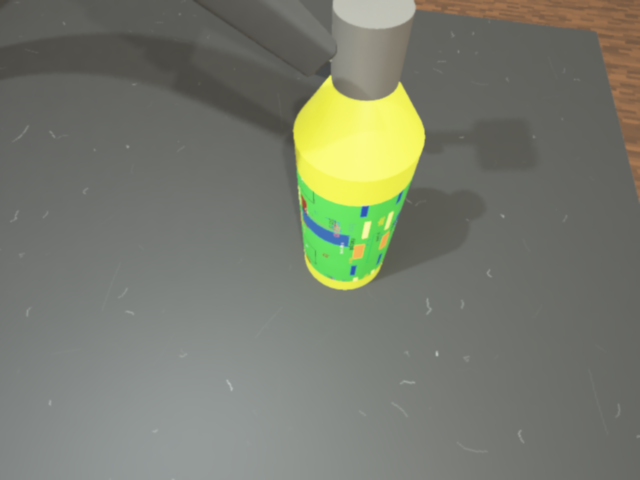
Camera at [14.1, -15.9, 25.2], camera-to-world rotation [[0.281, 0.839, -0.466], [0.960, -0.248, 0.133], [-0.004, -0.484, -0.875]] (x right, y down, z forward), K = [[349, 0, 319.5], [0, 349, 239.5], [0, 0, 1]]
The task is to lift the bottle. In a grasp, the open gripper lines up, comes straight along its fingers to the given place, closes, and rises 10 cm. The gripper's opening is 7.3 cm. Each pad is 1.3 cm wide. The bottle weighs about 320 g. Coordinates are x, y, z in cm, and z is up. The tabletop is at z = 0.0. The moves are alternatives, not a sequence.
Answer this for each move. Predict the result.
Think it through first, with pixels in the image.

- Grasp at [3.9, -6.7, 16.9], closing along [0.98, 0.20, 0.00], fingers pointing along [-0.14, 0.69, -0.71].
Open fingertips: [421, 12] and [550, 119]
Their height above the table: 16.9 cm
Way in: clear.
The fingers overlap it by 3.1 cm from their tips.
They only catch its edge, so the first finger pushes it aside.
Answer: A finger catches its edge, and pushes it aside.

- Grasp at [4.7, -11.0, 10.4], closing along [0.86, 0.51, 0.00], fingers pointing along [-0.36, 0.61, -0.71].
Open fingertips: [310, 164] and [419, 244]
Their height above the table: 10.4 cm
Way in: a finger hits the bottle at [295, 153].
Answer: A finger hits the bottle on the way in.

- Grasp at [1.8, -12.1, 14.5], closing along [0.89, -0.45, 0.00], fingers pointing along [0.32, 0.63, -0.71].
Open fingertips: [308, 164] and [337, 52]
Their height above the table: 14.5 cm
Way in: clear.
The fingers overlap it by 0.6 cm from their tips.
They meet a corner or a slope.
That's too steep for friction to hold.
Answer: It slips out as the fingers close.

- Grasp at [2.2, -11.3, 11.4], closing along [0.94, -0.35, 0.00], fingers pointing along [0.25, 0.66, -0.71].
Open fingertips: [337, 213] and [343, 107]
Their height above the table: 11.4 cm
Way in: clear.
The fingers overlap it by 3.1 cm from their tips.
Width at the pads: 6.1 cm
Once gripped, the pads press on it about 10° from head-on.
Weight: about 320 g
Center of mass: [350, 196]
The pads can hold that.
Answer: It's held firmly, and lifts cleanly.

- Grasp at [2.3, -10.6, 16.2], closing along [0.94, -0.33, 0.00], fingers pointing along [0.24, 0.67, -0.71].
Open fingertips: [365, 136] and [364, 18]
Their height above the table: 16.2 cm
Way in: clear.
The fingers overlap it by 2.5 cm from their tips.
Width at the pads: 2.7 cm
Once gripped, the pads press on it head-on.
Weight: about 320 g
Center of mass: [350, 196]
The pads can hold that.
Answer: It's held firmly, and lifts cleanly.

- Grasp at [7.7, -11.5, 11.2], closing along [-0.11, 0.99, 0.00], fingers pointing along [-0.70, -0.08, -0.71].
Open fingertips: [299, 276] and [444, 220]
Their height above the table: 11.2 cm
Way in: clear.
Between the pads: nothing. They close 2.4 cm short of it.
Answer: The fingers miss it, and close on air.

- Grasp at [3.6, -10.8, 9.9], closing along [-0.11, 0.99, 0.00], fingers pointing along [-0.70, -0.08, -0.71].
Open fingertips: [294, 212] and [416, 170]
Their height above the table: 9.9 cm
Way in: clear.
The fingers overlap it by 3.4 cm from their tips.
Width at the pads: 5.8 cm
Once gripped, the pads press on it about 20° from head-on.
Weight: about 320 g
Center of mass: [350, 196]
The pads can hold that.
Answer: It's held firmly, and lifts cleanly.

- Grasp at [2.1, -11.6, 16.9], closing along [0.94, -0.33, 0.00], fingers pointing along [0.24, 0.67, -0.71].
Open fingertips: [337, 120] and [342, 1]
Their height above the table: 16.9 cm
Way in: clear.
The fingers overlap it by 1.1 cm from their tips.
They meet a corner or a slope.
That's too steep for friction to hold.
Answer: It slips out as the fingers close.
